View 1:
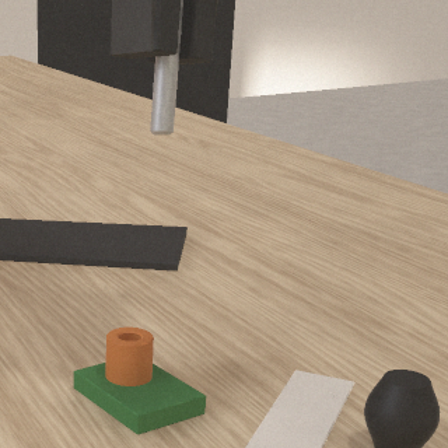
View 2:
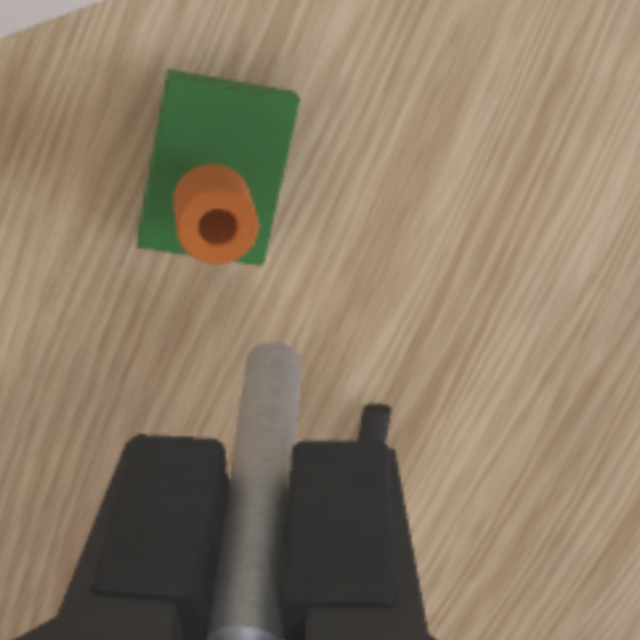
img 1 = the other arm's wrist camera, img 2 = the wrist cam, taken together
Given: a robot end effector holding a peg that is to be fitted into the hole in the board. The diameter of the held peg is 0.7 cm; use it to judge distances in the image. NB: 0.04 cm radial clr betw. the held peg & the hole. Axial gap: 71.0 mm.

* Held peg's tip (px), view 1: [161, 134]
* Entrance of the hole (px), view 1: [129, 335]
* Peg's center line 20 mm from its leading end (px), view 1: [166, 66]
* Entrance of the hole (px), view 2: [217, 228]
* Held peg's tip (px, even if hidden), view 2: [274, 358]
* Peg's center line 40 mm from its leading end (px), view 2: [248, 603]
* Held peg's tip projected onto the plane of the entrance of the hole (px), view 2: [223, 174]
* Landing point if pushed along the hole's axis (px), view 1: [152, 346]
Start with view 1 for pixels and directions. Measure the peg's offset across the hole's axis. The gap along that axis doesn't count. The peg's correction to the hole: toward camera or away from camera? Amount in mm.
Away from camera, 8.4 mm.
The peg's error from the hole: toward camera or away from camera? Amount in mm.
Toward camera, 8.4 mm.
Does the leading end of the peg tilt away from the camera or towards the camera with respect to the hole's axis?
Towards
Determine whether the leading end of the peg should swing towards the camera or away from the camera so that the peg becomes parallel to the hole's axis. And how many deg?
Away, 14.0°
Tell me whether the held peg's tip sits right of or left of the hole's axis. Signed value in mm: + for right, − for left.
7.7
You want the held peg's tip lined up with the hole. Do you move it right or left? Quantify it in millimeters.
Left, 7.7 mm
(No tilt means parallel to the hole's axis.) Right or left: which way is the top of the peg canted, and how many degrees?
Right, 2.0 degrees
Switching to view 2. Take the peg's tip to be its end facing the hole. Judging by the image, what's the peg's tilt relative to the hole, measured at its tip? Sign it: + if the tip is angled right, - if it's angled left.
13.1°
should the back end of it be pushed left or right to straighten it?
right
